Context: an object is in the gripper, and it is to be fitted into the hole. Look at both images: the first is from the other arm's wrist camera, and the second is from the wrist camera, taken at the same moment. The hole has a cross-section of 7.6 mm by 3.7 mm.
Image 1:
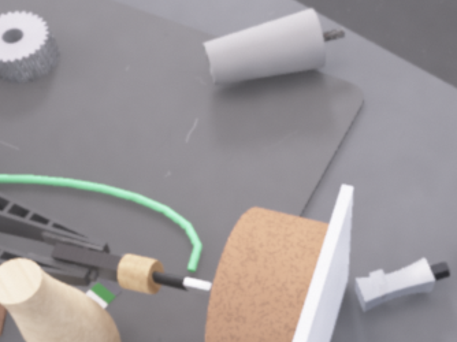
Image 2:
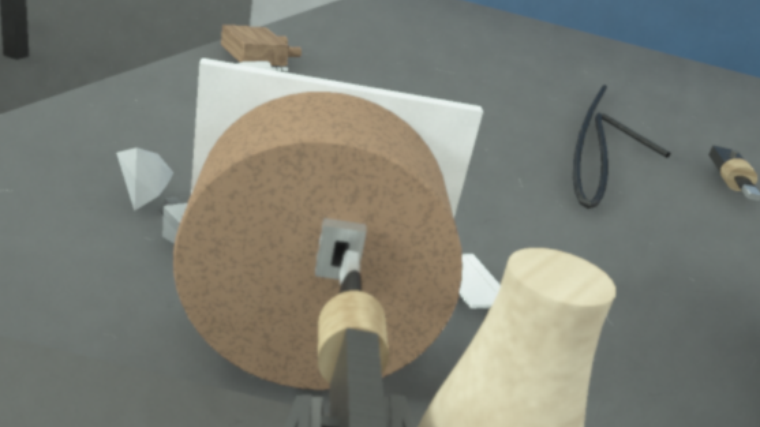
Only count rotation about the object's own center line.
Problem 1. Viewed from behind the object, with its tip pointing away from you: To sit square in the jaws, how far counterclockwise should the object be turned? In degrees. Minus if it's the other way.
14.0
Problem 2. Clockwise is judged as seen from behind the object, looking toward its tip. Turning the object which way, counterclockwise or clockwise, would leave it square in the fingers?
Counterclockwise
